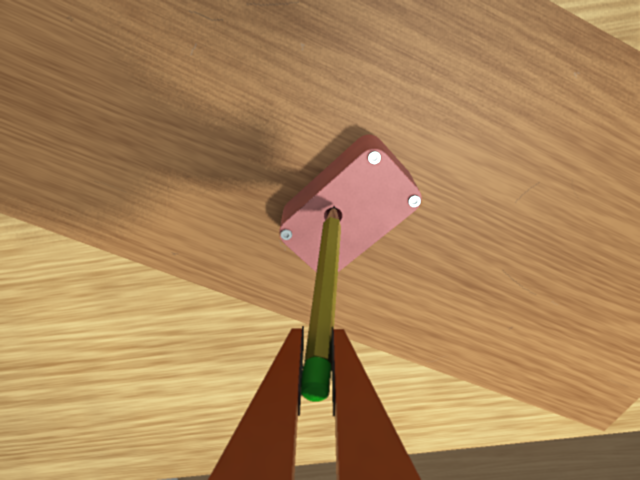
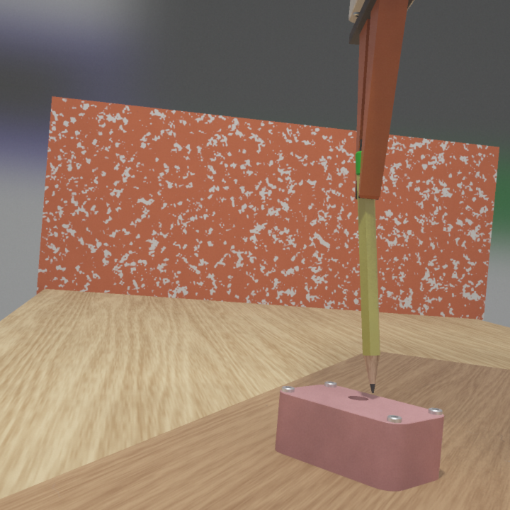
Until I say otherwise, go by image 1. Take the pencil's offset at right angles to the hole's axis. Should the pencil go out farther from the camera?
Yes
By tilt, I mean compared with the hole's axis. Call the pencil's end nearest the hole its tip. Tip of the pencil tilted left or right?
Right
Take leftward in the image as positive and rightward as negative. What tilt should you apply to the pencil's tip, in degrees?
4°
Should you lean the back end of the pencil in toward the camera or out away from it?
toward
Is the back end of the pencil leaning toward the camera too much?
No
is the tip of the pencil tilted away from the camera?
no
